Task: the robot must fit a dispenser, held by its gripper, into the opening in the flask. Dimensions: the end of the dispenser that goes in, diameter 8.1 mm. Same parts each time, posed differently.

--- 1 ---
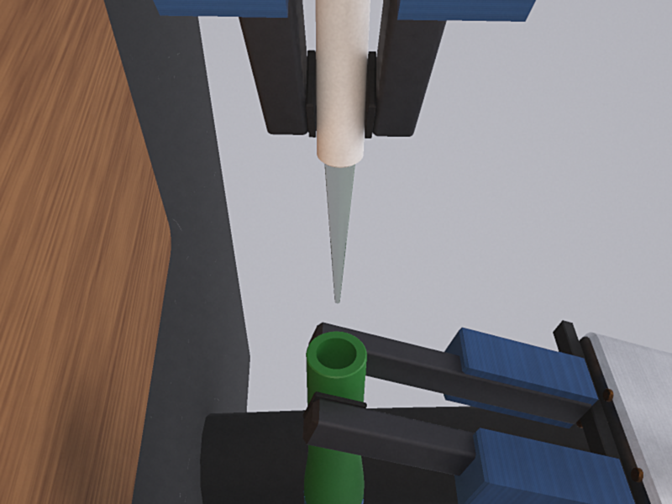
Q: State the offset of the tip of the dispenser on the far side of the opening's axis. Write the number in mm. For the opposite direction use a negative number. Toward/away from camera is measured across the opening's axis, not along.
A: 0.0
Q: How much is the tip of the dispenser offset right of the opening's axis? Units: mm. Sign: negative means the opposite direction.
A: 0.0
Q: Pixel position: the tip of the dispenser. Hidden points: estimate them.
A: (337, 301)
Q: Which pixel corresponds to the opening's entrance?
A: (336, 353)
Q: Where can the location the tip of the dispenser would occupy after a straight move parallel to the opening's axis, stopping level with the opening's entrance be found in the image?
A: (336, 353)

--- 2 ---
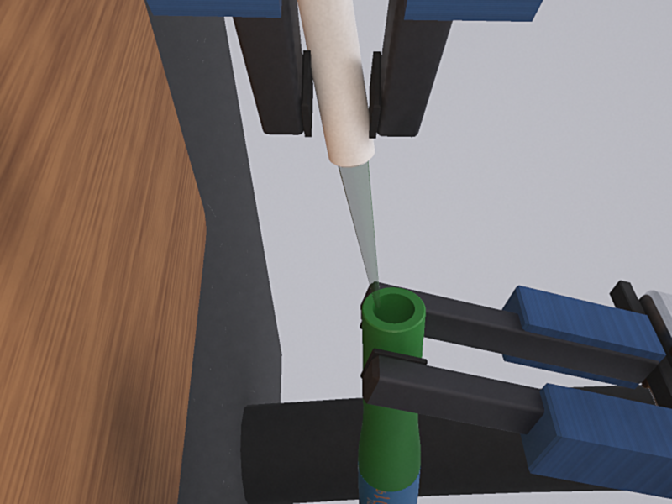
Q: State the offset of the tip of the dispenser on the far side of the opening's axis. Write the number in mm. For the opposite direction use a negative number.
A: -6.7
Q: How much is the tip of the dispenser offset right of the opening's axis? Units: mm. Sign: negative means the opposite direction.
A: -4.8
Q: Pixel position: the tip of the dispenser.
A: (378, 306)
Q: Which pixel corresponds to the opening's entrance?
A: (393, 308)
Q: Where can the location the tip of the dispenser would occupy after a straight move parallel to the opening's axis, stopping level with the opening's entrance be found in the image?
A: (377, 323)

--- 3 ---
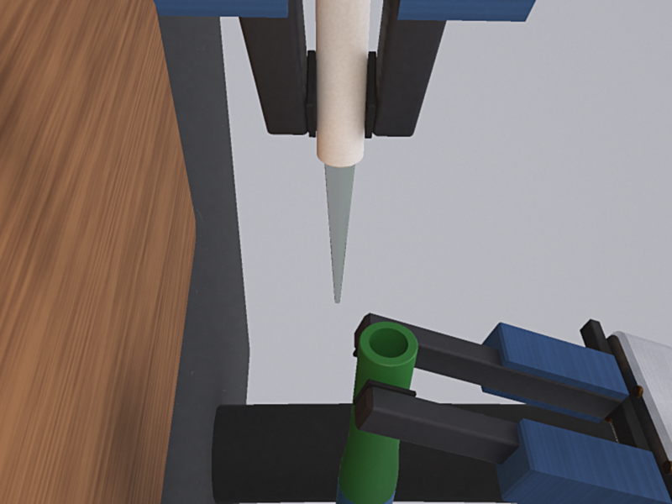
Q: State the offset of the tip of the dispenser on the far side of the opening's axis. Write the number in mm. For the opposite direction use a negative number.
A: -9.0
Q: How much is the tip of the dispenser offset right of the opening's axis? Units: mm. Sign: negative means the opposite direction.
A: -17.8
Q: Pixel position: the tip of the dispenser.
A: (337, 301)
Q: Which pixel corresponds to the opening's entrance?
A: (388, 342)
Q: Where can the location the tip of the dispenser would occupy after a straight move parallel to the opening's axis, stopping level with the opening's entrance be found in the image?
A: (333, 356)

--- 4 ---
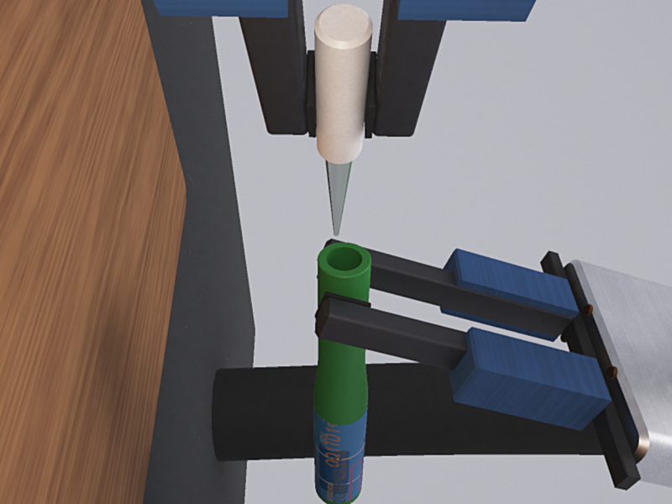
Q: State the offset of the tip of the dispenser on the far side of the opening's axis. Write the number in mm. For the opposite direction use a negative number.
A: -14.6
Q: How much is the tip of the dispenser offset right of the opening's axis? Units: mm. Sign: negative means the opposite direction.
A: -3.0
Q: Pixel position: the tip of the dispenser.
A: (336, 234)
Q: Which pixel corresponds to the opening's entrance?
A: (344, 258)
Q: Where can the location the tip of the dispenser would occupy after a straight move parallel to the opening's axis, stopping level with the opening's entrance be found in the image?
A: (335, 285)

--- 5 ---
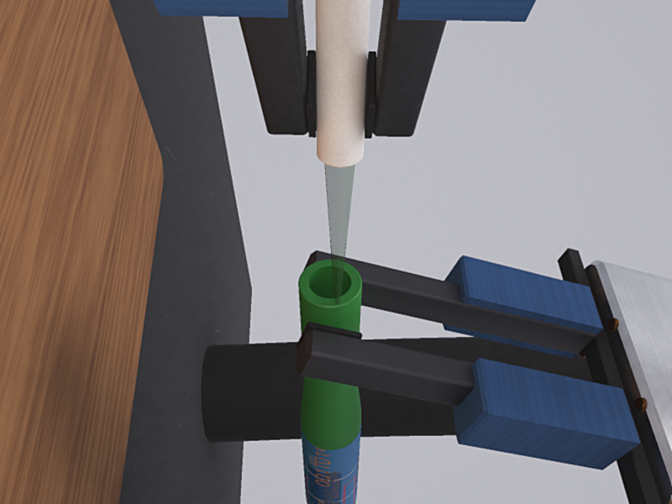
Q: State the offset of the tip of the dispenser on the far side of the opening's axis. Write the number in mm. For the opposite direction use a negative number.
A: -8.1
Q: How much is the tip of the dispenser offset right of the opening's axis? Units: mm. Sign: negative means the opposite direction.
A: 2.2
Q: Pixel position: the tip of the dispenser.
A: (337, 301)
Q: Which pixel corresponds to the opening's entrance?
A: (330, 282)
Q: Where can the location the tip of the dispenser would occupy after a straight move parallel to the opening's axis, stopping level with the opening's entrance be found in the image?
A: (337, 302)

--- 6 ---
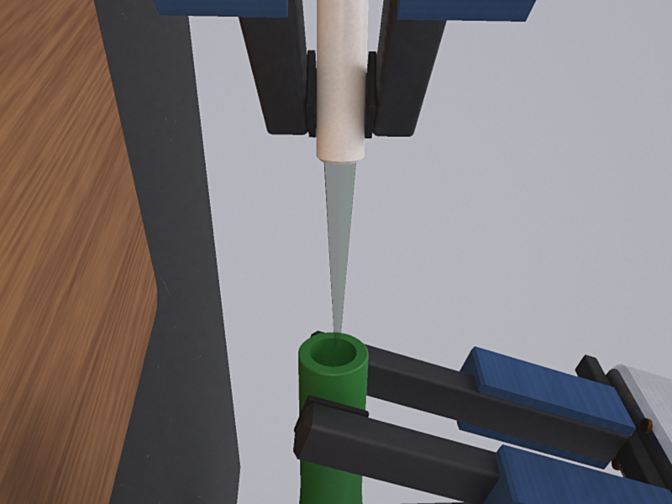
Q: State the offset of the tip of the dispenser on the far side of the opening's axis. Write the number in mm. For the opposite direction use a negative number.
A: -3.8
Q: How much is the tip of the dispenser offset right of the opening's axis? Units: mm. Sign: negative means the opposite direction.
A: 1.1
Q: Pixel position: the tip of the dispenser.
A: (337, 344)
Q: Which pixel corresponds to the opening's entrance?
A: (333, 351)
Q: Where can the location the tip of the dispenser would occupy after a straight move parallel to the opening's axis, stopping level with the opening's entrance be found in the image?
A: (336, 360)
